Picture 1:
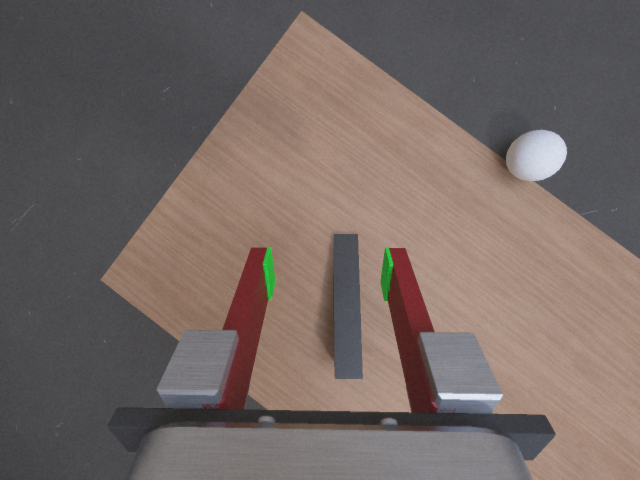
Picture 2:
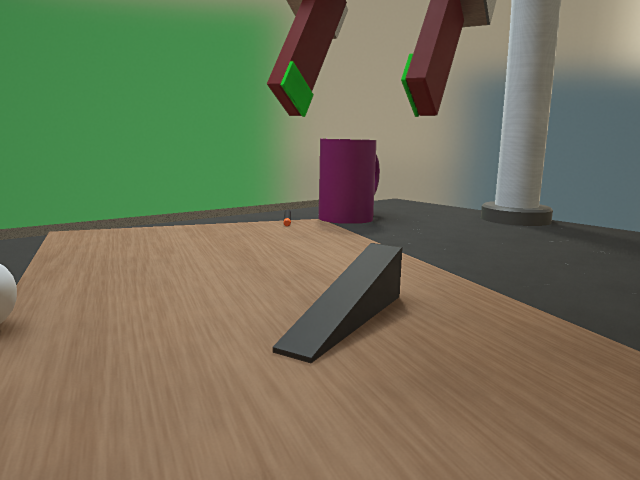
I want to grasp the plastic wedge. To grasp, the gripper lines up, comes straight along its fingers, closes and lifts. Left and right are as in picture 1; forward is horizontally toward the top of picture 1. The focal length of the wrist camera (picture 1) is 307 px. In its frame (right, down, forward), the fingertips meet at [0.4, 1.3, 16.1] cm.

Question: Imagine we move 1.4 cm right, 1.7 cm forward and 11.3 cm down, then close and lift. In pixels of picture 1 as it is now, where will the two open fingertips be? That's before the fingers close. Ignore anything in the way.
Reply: [311, 236] and [376, 236]

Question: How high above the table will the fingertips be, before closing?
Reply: 0.9 cm

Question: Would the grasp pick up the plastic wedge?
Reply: Yes

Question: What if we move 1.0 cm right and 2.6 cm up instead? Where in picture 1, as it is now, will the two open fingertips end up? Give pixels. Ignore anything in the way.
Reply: [286, 269] and [416, 269]

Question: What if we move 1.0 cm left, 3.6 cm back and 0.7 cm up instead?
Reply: [250, 337] and [363, 338]
